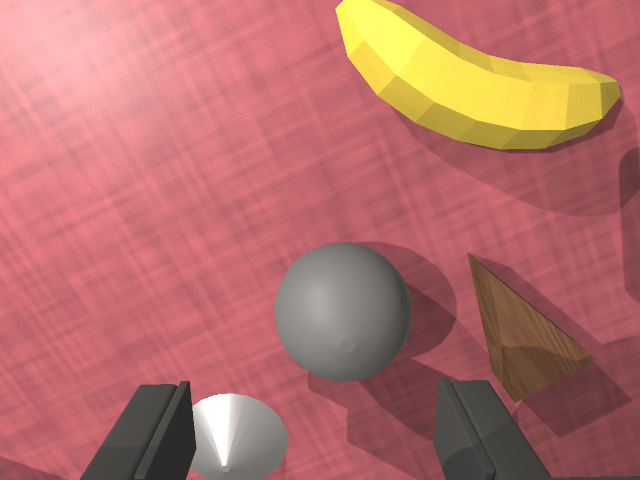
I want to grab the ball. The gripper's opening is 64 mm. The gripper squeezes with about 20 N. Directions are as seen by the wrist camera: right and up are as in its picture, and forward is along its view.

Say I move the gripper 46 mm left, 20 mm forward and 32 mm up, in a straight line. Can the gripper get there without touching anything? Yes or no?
No

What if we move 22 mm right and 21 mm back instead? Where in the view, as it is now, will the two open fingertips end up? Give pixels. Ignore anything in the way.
(266, 453) and (560, 449)

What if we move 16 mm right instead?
(255, 414) and (497, 411)
